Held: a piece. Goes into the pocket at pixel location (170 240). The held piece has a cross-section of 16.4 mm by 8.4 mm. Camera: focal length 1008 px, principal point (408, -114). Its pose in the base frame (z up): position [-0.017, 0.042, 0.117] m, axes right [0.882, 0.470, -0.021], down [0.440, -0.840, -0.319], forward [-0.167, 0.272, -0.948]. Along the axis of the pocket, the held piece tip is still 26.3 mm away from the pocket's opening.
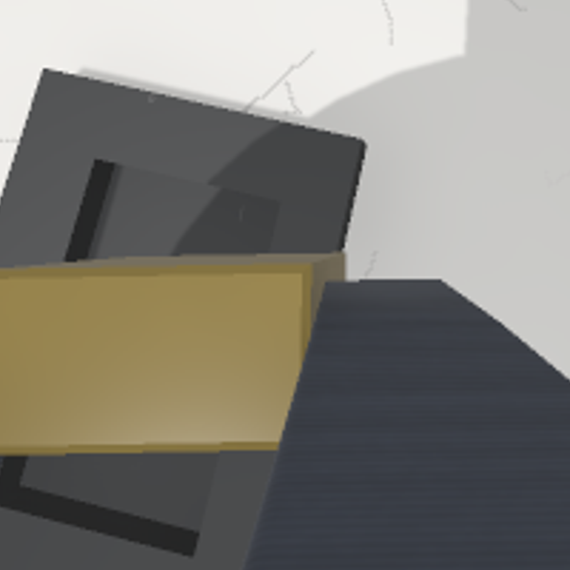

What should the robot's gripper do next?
Roll the piece 13° clockwise, as seen from its rear end. Shift the piece 11.8 mm to the left and 4.9 mm toward the top of the picture. Then push it straight in.
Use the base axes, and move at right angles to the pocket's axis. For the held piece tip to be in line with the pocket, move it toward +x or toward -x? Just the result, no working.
-x
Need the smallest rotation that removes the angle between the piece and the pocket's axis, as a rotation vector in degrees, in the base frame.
[1, -1, 0]
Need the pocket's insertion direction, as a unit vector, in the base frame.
[0.00, 0.00, -1.00]
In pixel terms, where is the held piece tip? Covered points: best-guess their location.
(236, 314)
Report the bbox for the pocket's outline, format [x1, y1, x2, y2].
[57, 158, 281, 327]
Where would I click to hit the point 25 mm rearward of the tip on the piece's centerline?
(154, 352)
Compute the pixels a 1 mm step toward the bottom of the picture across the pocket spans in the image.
10.5
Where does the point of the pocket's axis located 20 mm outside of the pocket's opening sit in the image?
(111, 243)
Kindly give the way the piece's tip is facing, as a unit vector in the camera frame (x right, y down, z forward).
[0.01, 0.32, 0.95]
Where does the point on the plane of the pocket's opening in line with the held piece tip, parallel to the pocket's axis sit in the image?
(285, 292)
